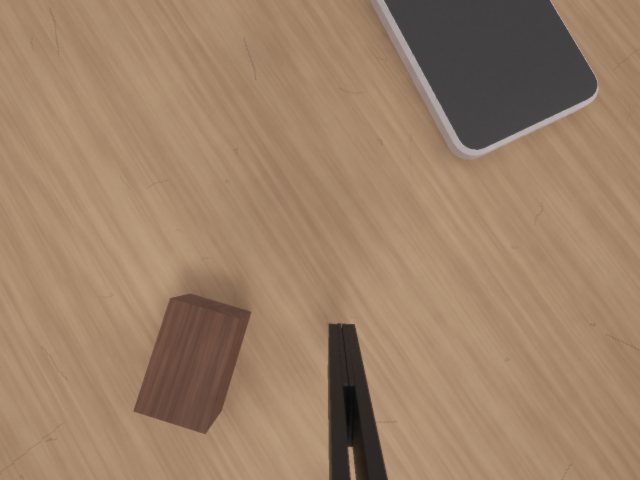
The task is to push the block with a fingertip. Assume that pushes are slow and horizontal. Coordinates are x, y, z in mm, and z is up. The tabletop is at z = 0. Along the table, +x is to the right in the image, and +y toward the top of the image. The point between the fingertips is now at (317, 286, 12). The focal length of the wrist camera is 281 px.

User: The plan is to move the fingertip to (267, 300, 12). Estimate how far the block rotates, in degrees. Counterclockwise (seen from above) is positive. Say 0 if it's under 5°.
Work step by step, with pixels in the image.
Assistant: The push goes from (340, 346) to (218, 310).
In the image, it goes mostly left.
The center of mass is at (197, 357). Projected to the push's height, it's at (192, 360).
The push's line passes above the center of mass.
Pushing left, above the center of mass, turns it counterclockwise.
Answer: 25
